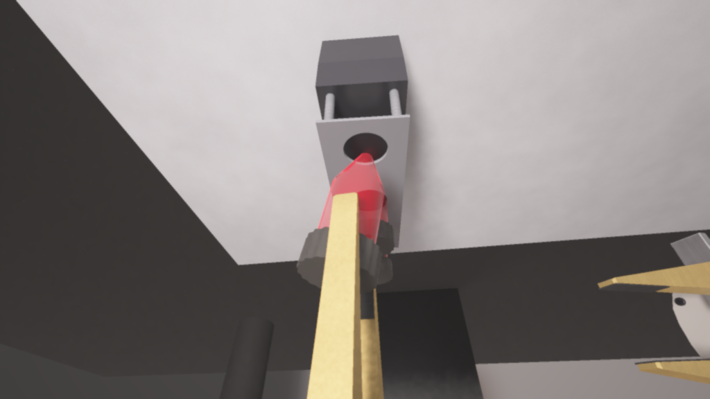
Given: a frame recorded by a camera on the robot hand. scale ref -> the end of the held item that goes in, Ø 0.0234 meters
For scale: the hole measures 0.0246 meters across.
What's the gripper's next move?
Swing the held item's back end 11° right and 3° away from the camera, pivoting on its tip. Move the held item 12 mm away from the camera. Then slide it straight in.
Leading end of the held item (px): [366, 157]
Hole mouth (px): [365, 149]
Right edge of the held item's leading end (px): [372, 158]
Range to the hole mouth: 17.0 cm
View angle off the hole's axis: 45°
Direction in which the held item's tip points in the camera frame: [0.19, -0.77, 0.61]
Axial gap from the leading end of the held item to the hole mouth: 18 mm
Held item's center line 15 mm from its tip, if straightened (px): [366, 181]
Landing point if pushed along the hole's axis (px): [365, 132]
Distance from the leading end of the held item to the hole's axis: 12 mm
